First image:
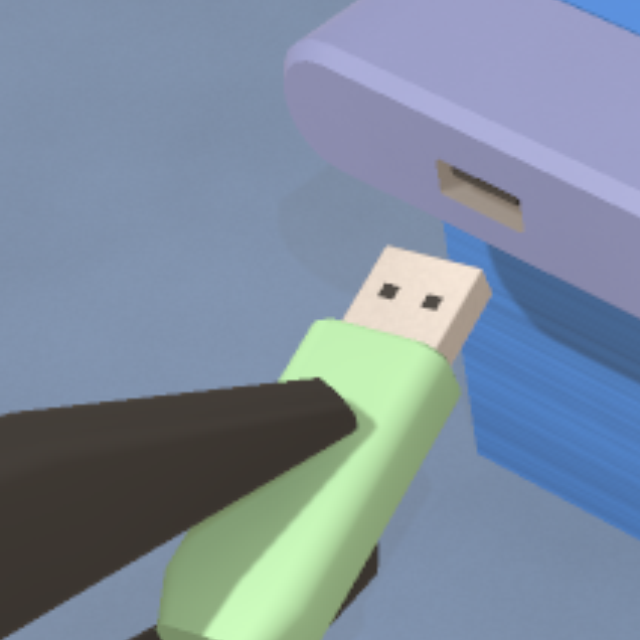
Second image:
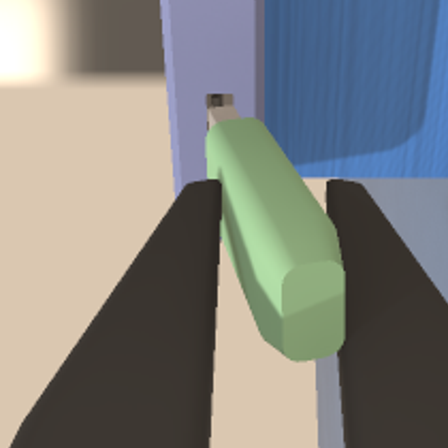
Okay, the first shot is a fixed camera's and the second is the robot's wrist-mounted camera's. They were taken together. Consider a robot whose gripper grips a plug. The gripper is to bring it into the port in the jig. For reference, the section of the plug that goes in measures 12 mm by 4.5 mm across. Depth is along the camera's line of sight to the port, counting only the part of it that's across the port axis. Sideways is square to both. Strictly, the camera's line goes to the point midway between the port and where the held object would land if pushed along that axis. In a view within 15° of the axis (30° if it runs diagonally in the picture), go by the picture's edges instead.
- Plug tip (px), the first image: (440, 268)
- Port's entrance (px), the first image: (479, 196)
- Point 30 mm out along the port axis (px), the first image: (284, 342)
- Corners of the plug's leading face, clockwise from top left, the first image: (386, 243), (483, 267), (494, 293), (397, 268)
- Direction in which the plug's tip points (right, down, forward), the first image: [0.40, -0.77, 0.50]
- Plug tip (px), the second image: (222, 138)
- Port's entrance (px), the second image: (220, 121)
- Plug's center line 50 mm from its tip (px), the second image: (312, 309)
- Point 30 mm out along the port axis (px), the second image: (211, 235)
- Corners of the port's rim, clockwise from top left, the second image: (205, 93), (233, 93), (234, 148), (208, 148)
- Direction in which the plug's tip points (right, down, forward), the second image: [-0.25, -0.27, 0.93]
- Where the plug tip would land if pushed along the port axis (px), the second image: (224, 103)
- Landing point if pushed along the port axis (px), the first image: (508, 216)
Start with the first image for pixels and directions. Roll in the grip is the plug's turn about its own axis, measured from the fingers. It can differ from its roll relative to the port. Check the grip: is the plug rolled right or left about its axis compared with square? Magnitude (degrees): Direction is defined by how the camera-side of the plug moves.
Left, 2 deg
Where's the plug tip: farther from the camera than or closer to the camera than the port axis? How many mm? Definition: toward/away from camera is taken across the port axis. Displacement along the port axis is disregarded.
Closer, 2 mm
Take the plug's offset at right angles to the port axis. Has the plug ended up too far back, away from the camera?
No
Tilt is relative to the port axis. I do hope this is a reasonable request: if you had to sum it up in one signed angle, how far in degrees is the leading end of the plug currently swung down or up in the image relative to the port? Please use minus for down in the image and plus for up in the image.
+20°
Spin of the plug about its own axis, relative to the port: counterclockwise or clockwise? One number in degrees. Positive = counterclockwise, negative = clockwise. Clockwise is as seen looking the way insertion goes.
0
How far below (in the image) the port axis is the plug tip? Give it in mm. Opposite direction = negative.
4
